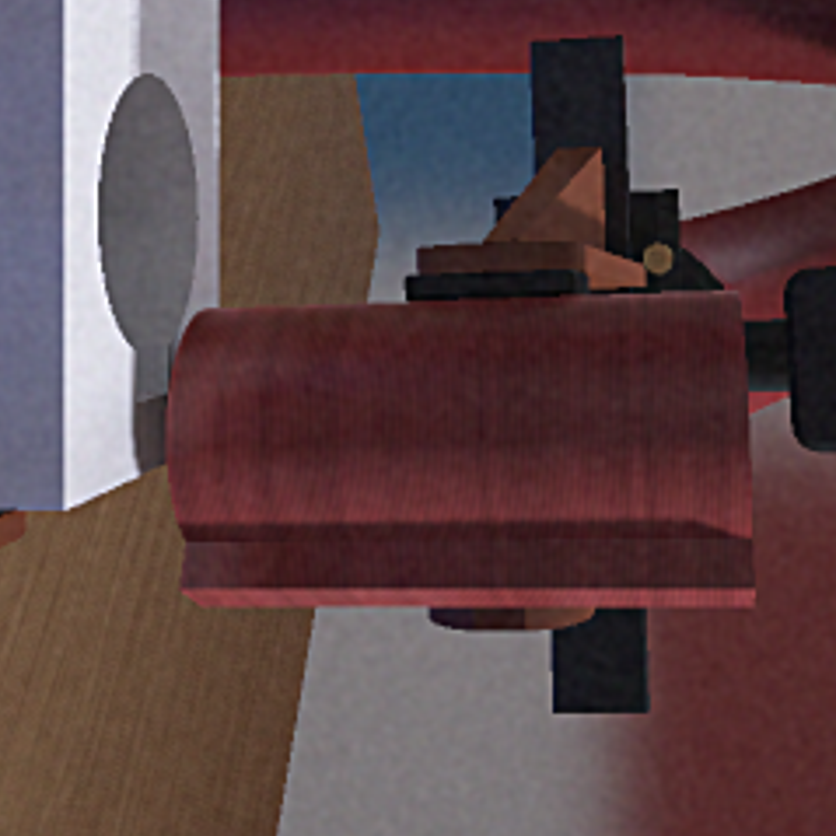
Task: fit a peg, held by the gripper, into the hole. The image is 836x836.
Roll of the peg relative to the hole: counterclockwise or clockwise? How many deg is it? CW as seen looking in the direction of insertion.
clockwise, 28°
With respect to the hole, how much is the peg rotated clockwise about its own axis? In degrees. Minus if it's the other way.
28
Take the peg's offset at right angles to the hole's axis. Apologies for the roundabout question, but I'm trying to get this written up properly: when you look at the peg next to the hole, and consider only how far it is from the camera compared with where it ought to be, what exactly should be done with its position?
Move it closer to the camera
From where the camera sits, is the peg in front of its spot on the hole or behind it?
behind
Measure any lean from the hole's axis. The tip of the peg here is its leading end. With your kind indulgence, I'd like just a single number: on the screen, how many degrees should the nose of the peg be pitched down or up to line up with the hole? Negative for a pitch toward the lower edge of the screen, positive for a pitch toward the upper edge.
+2°
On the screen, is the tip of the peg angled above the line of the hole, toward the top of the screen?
No
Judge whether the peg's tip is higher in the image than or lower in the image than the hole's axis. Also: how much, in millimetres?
lower, 17.3 mm
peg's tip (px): (211, 432)
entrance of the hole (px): (152, 215)
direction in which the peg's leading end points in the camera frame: [-0.99, 0.04, 0.15]
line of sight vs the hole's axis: 70°
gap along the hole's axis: 2.9 mm
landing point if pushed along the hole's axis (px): (176, 432)
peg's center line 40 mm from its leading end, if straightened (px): (709, 443)
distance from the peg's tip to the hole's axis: 18.5 mm
